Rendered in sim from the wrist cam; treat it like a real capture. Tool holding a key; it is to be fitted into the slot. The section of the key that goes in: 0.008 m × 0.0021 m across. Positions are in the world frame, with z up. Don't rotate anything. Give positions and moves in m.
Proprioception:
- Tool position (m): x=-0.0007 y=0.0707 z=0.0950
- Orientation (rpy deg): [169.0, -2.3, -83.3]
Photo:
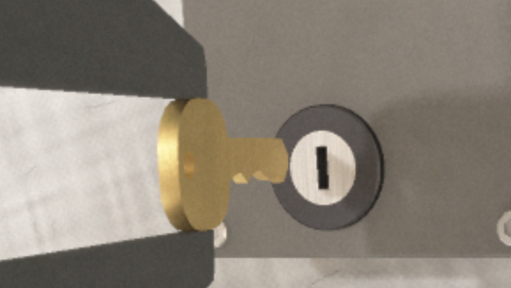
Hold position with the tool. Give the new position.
x=-0.0007 y=0.0707 z=0.0950

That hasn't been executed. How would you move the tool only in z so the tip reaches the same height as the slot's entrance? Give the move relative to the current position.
x=0.0000 y=0.0000 z=-0.0131
